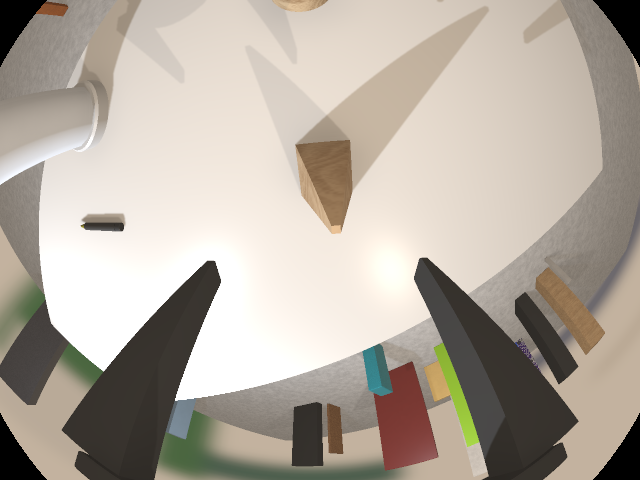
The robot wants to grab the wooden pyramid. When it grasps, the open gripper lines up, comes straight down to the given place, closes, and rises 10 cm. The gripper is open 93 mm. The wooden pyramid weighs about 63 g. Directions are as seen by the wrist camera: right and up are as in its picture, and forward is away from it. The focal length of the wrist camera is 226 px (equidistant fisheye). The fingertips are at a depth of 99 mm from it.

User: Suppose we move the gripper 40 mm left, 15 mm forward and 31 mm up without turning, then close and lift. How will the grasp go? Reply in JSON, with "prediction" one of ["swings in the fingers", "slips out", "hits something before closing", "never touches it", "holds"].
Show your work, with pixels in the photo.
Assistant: Open fingertips: (170, 211) and (330, 204)
Their height above the table: 97 mm
Way in: a finger hits the wooden pyramid at (339, 224).
Answer: {"prediction": "hits something before closing"}
